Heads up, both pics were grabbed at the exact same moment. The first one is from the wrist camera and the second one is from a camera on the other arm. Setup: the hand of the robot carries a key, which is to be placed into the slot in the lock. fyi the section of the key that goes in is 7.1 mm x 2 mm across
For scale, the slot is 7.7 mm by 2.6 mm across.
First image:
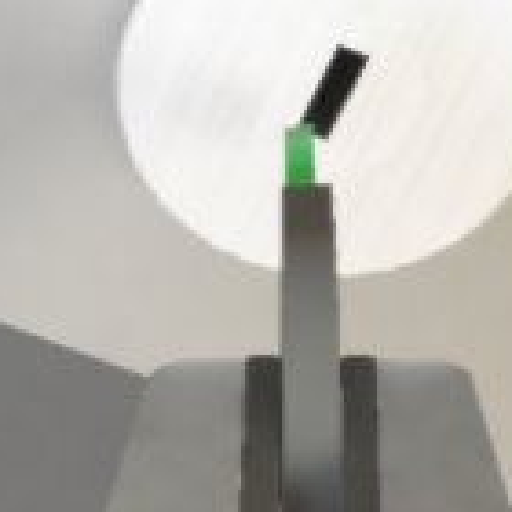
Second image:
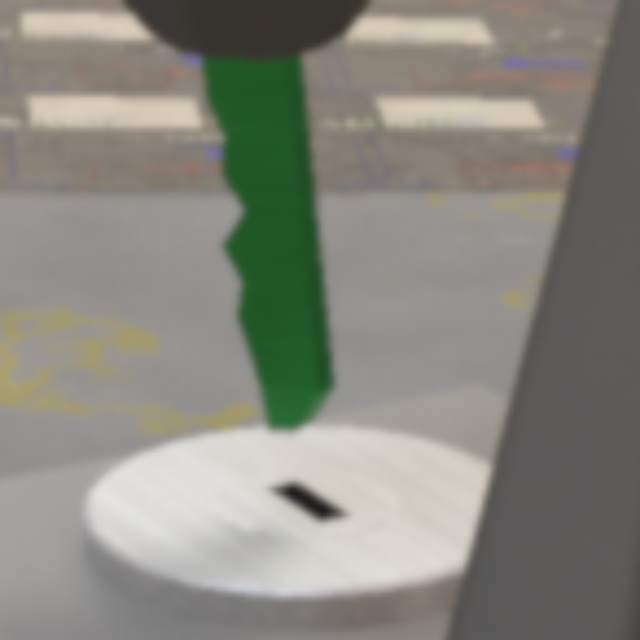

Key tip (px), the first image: [297, 139]
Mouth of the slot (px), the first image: [332, 92]
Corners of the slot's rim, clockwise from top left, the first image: [338, 42], [371, 55], [327, 142], [294, 129]
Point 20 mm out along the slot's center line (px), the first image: [336, 246]
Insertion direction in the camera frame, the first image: [-0.01, -0.35, 0.94]
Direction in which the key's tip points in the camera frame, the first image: [-0.03, -0.20, 0.98]
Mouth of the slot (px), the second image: [308, 502]
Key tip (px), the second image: [289, 427]
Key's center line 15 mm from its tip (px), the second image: [268, 222]
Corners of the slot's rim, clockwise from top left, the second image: [265, 488], [297, 481], [352, 516], [320, 523]
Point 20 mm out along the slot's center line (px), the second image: [315, 240]
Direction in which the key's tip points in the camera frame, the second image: [0.04, 0.97, 0.23]
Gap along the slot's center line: 6.6 mm
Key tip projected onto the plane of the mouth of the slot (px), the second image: [287, 513]
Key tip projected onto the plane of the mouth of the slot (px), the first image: [297, 92]

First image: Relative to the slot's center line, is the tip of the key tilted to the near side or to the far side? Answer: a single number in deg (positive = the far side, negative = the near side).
9

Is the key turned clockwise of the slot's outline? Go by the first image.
No.

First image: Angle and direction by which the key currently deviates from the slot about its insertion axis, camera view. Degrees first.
24° counterclockwise
